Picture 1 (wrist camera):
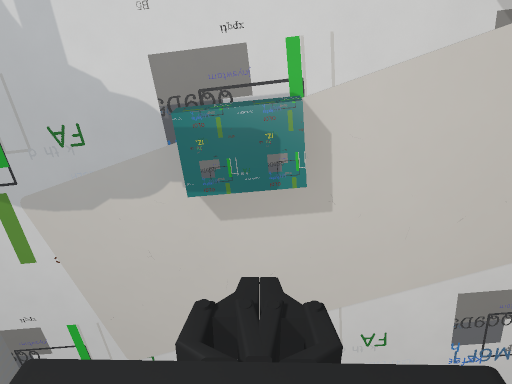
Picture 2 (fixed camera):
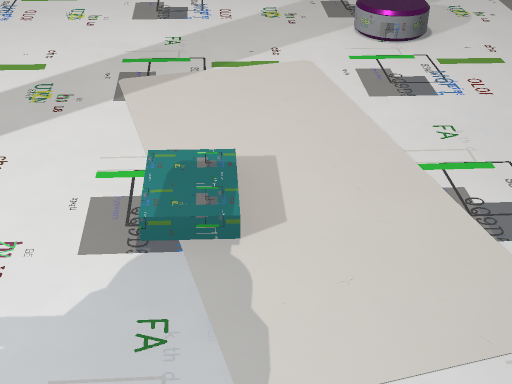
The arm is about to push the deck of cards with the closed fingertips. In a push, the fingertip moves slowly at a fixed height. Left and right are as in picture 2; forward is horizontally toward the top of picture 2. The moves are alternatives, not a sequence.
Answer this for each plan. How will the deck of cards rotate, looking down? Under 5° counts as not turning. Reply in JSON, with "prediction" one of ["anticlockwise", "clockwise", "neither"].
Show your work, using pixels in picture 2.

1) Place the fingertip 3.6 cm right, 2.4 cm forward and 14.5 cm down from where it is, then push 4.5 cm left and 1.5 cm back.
Center of mass: (191, 191)
Path: (267, 165) to (207, 174)
Looking along the push, its line passes 1.8 cm right of the center of mass.
Pushing on the right turns it counterclockwise.
Answer: {"prediction": "anticlockwise"}

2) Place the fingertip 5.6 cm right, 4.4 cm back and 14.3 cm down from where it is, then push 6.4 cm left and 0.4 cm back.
Center of mass: (191, 191)
Path: (298, 212) to (202, 214)
Looking along the push, its line passes 3.5 cm left of the center of mass.
Pushing on the left turns it clockwise.
Answer: {"prediction": "clockwise"}

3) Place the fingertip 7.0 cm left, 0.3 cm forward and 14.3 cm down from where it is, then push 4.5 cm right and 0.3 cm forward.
Center of mass: (191, 191)
Path: (123, 175) to (185, 174)
Looking along the push, its line passes 1.9 cm left of the center of mass.
Pushing on the left turns it clockwise.
Answer: {"prediction": "clockwise"}

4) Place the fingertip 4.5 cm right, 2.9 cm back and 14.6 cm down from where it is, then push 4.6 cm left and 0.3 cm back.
Center of mass: (191, 191)
Path: (282, 204) to (216, 205)
Looking along the push, its line passes 1.9 cm left of the center of mass.
Pushing on the left turns it clockwise.
Answer: {"prediction": "clockwise"}

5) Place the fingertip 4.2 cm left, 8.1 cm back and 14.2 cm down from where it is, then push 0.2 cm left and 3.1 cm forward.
Center of mass: (191, 191)
Path: (145, 240) to (149, 213)
Looking along the push, its line passes 2.7 cm left of the center of mass.
Pushing on the left turns it clockwise.
Answer: {"prediction": "clockwise"}

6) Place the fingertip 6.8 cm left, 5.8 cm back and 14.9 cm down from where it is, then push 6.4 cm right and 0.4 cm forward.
Center of mass: (191, 191)
Path: (112, 228) to (209, 226)
Looking along the push, its line passes 4.2 cm right of the center of mass.
Pushing on the right turns it counterclockwise.
Answer: {"prediction": "anticlockwise"}
